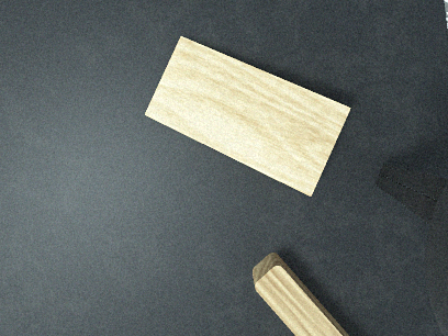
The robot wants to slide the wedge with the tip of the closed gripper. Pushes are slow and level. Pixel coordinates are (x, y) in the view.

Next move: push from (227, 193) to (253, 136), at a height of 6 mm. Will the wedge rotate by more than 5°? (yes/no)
no

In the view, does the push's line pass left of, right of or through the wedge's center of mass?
Through it

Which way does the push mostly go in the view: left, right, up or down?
up
